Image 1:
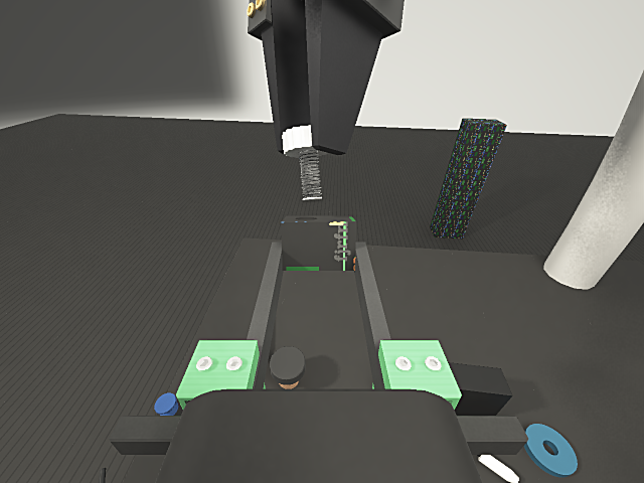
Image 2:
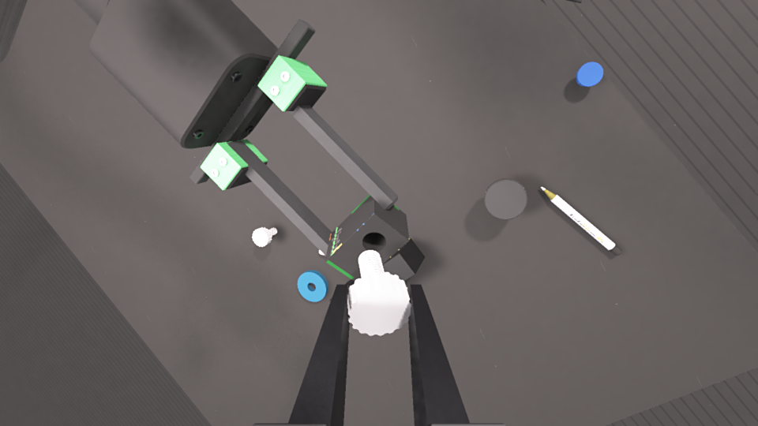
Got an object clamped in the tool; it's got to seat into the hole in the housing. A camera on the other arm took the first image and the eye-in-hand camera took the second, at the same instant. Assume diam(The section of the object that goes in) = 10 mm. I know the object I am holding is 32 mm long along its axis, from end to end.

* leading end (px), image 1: [312, 199]
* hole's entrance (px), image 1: [306, 218]
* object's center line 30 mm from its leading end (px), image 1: [307, 138]
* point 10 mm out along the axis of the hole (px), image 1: [306, 198]
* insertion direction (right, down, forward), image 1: [0.00, 0.98, 0.21]
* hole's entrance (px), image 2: [374, 242]
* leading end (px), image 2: [369, 258]
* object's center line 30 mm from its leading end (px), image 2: [379, 308]
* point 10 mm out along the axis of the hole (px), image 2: [374, 255]
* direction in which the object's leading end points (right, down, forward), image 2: [-0.15, -0.51, 0.85]
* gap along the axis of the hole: 9.4 mm
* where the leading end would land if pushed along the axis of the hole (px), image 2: [369, 246]
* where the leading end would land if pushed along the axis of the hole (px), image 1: [312, 218]
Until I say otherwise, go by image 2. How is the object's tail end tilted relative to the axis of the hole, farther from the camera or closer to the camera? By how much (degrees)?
farther, 1°
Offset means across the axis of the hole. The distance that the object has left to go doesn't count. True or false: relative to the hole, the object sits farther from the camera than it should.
True
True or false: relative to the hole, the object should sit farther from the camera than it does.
False
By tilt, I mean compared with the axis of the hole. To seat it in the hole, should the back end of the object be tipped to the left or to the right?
left
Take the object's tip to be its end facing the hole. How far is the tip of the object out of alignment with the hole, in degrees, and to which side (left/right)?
9 degrees, left
